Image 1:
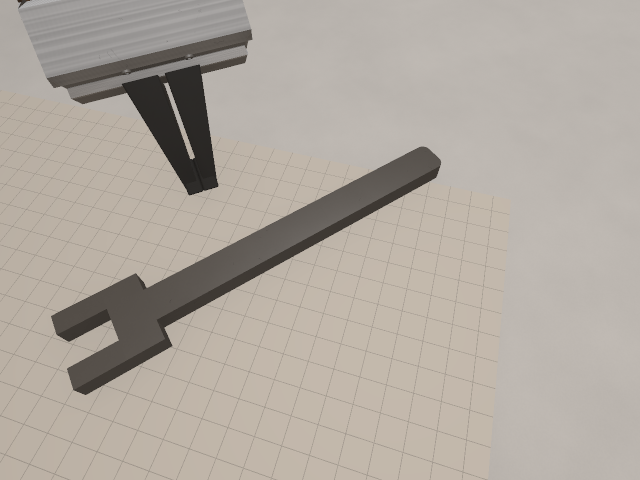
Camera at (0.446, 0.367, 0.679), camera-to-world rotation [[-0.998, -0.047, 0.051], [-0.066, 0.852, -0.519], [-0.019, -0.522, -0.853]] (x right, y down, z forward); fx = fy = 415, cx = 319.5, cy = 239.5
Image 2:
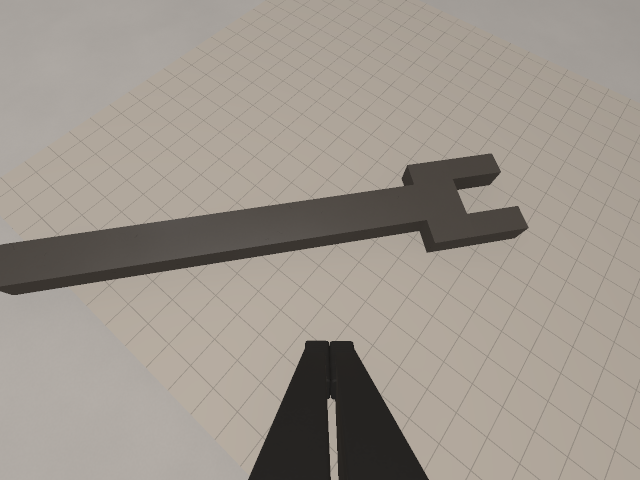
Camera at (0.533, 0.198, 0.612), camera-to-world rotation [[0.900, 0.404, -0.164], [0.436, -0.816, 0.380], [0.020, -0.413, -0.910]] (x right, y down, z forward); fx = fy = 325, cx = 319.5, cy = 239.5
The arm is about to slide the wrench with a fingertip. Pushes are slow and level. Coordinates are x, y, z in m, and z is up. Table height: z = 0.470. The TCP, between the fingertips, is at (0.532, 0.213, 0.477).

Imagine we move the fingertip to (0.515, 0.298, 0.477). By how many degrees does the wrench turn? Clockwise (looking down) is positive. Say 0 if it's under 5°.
-15
